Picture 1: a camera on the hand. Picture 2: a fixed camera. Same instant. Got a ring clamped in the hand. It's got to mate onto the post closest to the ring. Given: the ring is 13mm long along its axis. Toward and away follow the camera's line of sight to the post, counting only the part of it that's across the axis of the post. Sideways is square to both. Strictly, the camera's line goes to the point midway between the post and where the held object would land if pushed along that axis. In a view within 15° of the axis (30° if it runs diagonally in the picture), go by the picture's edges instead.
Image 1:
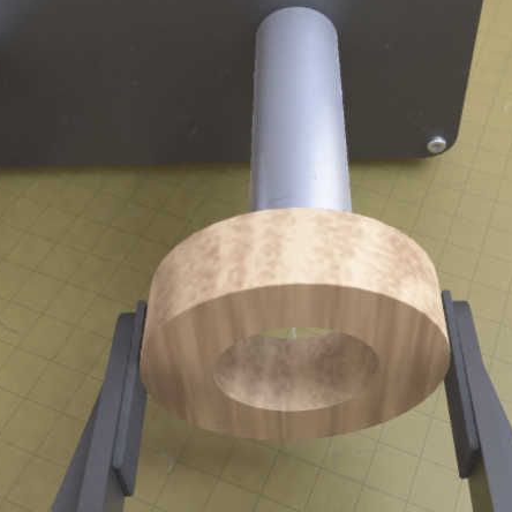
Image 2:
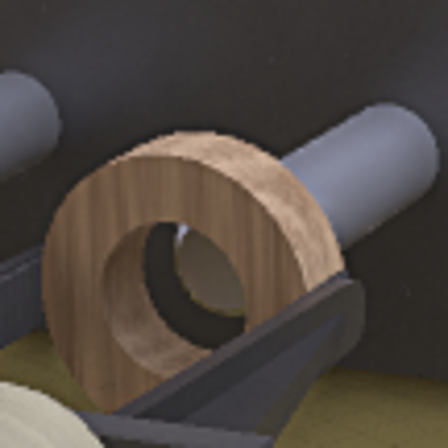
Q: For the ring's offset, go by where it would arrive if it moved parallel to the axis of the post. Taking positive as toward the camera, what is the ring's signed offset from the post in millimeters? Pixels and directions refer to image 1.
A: -1.8 mm
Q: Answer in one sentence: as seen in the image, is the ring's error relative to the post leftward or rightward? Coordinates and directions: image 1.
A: Its error is leftward.
